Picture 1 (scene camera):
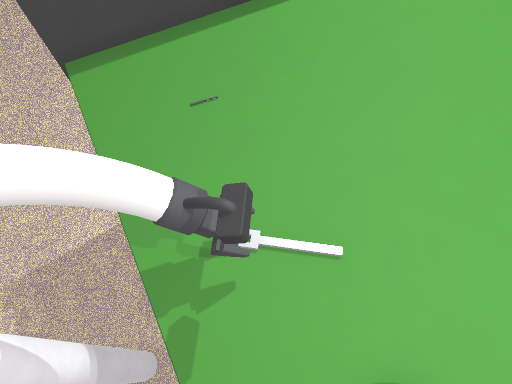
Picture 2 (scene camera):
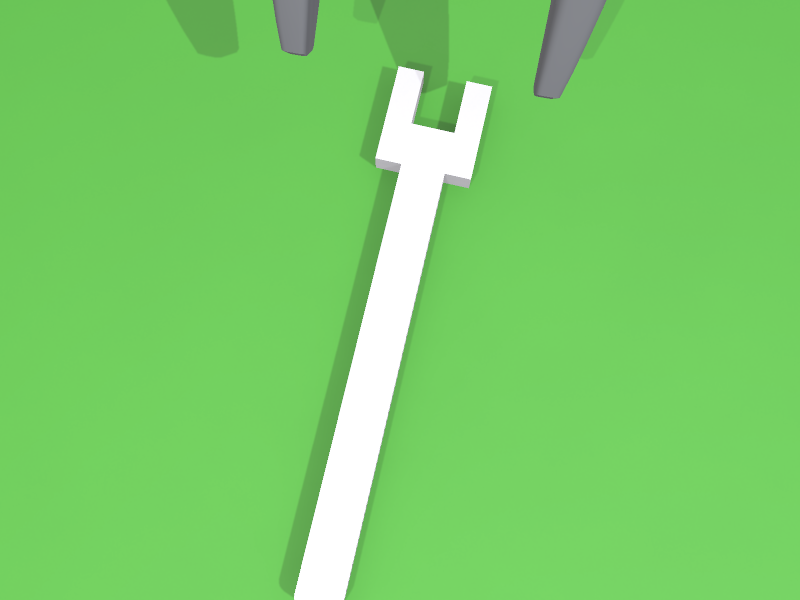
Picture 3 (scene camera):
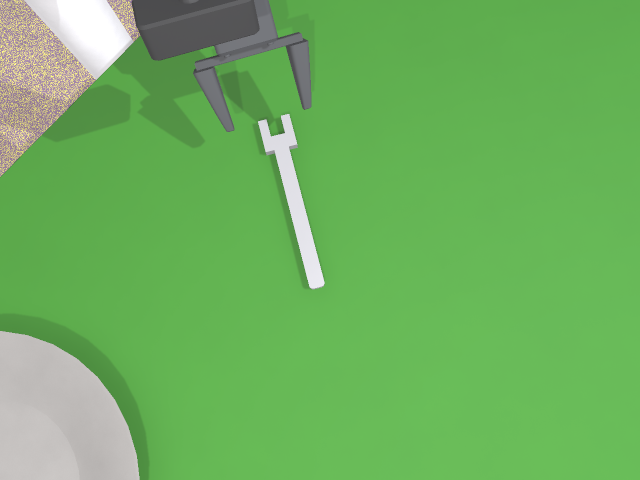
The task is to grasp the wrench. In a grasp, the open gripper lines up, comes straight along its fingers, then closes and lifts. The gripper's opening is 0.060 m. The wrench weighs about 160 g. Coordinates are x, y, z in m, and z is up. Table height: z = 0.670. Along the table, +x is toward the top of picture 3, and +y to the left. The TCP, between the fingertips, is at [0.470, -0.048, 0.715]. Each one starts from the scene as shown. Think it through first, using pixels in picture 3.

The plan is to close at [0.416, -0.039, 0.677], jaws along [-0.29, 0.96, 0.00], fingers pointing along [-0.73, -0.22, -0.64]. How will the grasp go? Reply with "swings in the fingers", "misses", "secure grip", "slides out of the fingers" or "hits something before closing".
Open fingertips: [230, 203] and [294, 185]
Their height above the table: 0.007 m
Way in: a finger hits the wrench at [295, 173].
Answer: hits something before closing

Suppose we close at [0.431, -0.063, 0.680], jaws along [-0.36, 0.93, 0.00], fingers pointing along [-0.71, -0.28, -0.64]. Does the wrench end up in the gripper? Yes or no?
Open fingertips: [258, 188] and [321, 165]
Their height above the table: 0.010 m
Way in: clear.
The fingers overlap it by 0.004 m from their tips.
Width at the pads: 0.013 m
Once gripped, the pads press on it about 10° from head-on.
Weight: about 160 g
Center of mass: [293, 192]
The pads can hold that.
Answer: Yes
